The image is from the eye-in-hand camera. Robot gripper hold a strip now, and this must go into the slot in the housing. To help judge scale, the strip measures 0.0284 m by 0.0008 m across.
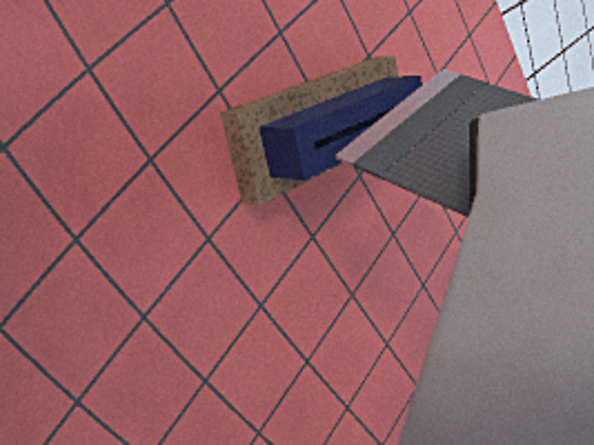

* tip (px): (393,110)
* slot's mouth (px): (368,123)
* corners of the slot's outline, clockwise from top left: (315,143), (412,99), (413,105), (316,150)
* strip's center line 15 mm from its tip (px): (462,136)
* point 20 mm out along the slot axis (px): (456,124)
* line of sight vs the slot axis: 48.7 degrees
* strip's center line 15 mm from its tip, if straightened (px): (465,110)
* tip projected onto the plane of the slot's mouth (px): (346,111)
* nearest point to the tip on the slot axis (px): (414,123)
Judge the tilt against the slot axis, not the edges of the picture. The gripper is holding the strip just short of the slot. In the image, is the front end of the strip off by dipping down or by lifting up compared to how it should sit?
up
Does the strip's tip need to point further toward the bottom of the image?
Yes
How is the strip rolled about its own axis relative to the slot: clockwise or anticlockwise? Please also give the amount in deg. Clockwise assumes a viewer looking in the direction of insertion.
anticlockwise, 17.4 degrees
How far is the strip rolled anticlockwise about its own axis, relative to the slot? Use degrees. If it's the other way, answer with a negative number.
17.4
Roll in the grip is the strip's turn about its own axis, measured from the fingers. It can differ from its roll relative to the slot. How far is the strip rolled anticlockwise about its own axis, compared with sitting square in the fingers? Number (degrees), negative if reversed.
-0.9
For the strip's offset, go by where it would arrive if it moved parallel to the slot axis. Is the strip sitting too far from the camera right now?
No
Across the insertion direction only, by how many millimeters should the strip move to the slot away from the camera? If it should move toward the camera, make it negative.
+6.0 mm
